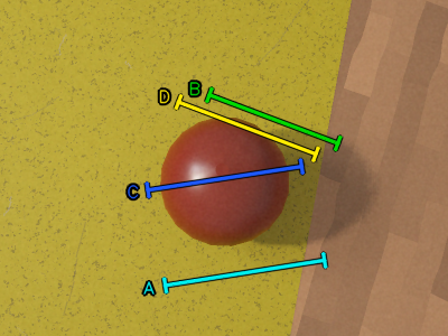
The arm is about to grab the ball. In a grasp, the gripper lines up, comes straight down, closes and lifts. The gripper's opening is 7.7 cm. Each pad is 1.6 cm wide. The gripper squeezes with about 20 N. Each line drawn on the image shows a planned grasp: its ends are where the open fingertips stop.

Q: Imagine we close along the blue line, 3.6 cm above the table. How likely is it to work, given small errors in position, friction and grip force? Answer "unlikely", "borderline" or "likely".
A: likely
